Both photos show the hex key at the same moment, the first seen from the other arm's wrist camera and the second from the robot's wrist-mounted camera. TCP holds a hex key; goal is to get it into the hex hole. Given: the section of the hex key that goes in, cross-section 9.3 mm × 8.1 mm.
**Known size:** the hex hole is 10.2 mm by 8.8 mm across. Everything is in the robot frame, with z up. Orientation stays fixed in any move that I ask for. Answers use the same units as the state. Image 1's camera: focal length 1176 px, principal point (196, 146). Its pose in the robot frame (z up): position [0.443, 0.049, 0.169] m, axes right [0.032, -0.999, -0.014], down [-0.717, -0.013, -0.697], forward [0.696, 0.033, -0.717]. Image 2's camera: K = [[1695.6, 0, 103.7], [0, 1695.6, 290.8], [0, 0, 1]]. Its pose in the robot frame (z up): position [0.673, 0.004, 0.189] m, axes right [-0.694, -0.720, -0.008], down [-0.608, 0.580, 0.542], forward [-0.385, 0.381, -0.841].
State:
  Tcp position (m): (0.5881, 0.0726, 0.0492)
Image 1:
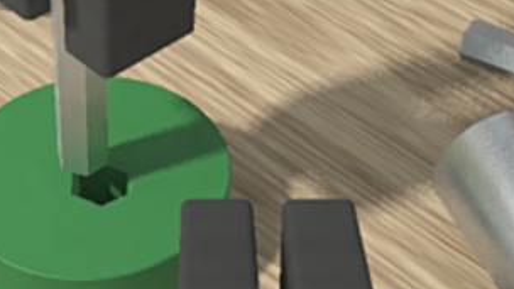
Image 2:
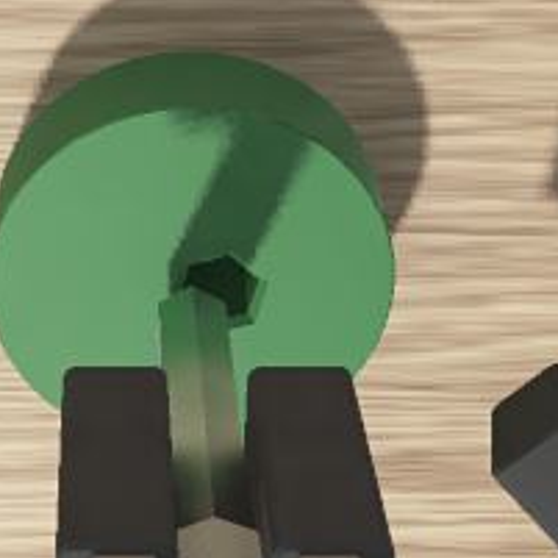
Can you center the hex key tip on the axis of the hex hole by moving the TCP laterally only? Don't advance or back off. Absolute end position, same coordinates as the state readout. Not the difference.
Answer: (0.5864, 0.0693, 0.0492)
